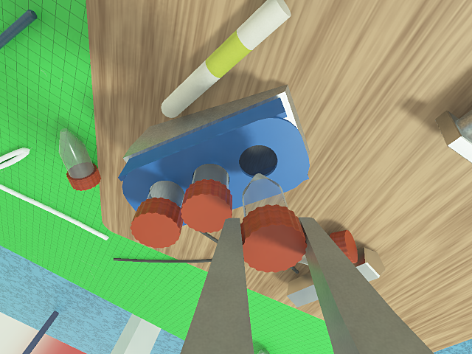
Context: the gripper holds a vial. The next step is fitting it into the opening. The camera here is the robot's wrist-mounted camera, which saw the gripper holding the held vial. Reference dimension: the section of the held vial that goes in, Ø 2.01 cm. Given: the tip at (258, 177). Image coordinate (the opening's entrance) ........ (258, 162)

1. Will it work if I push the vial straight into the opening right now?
Not yet. Swing the vial's tail end 3 degrees left and 3 degrees away from the camera, pivoting on its tip. Shift the vial 0.8 mm right and 5.0 mm toward the camera. Then guide it straight in.
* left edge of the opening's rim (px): (239, 164)
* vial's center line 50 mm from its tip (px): (272, 242)
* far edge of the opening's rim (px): (260, 178)
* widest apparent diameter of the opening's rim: 39 px
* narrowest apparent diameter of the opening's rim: 33 px
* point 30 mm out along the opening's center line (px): (262, 195)
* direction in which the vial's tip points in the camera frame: [-0.04, -0.51, 0.86]
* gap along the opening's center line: 7.5 mm
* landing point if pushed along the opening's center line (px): (257, 169)
